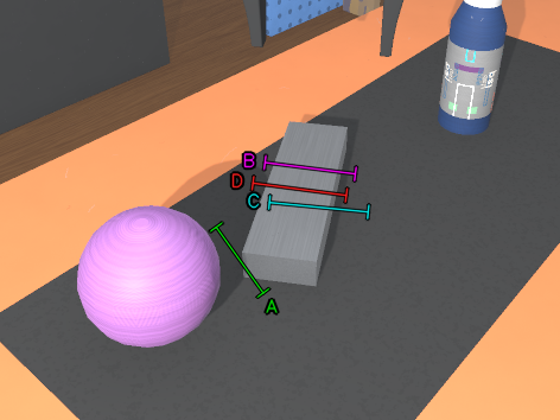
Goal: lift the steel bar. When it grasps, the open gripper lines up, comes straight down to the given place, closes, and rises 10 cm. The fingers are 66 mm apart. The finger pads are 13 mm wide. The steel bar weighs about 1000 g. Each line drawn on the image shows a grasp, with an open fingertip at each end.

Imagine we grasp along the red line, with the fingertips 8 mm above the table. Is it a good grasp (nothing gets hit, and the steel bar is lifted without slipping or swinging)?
Yes
